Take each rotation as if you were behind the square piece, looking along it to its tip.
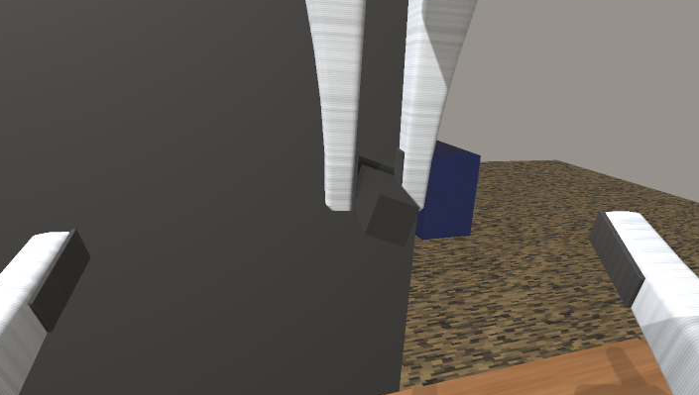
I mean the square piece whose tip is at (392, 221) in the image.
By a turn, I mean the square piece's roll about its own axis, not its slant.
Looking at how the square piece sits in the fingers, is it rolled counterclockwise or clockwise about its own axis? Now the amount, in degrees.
17 deg counterclockwise
